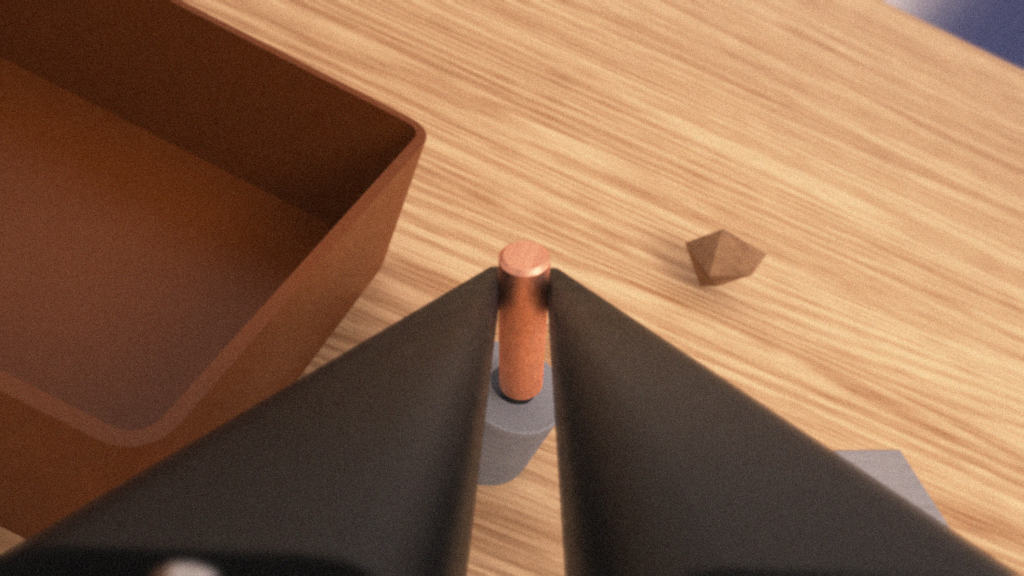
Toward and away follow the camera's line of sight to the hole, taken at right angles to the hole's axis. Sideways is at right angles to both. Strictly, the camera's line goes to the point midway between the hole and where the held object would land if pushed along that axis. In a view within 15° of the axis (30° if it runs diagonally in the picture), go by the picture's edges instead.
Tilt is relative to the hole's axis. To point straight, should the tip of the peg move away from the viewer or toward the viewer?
toward

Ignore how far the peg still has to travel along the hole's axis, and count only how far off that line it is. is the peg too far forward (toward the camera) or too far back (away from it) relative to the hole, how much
too far forward, 3.1 mm

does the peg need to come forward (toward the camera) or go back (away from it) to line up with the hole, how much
back, 3.1 mm

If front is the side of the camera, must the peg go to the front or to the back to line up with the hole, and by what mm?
To the back, 3.1 mm.

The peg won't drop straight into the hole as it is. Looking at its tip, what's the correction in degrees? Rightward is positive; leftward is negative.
-18°

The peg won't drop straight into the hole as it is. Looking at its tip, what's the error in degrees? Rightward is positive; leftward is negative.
+18°

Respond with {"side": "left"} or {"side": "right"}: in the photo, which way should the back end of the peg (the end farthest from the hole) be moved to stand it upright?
{"side": "right"}
